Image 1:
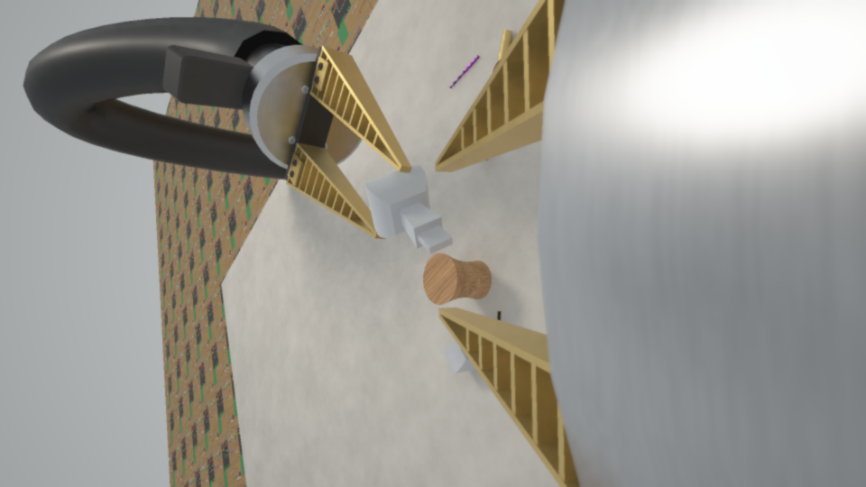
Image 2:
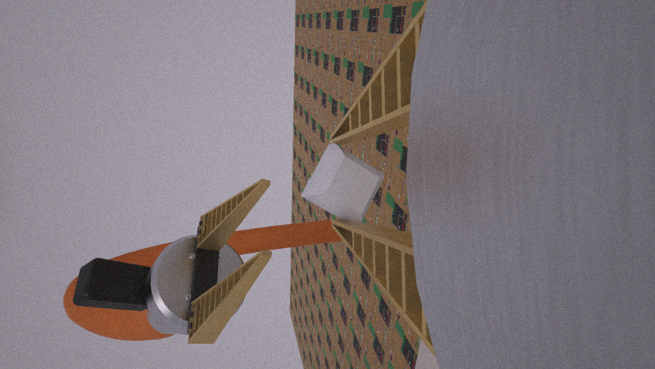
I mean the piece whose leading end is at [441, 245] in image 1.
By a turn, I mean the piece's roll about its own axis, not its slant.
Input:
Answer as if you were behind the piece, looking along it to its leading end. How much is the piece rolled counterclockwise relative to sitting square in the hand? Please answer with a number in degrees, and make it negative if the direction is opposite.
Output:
-31

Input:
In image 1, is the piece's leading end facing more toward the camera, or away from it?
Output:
toward

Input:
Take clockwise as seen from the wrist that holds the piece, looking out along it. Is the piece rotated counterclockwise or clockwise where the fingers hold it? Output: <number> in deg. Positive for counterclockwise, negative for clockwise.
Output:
-31

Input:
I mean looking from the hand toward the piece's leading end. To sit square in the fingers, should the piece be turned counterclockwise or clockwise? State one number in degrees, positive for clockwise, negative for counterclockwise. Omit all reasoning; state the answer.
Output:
-31
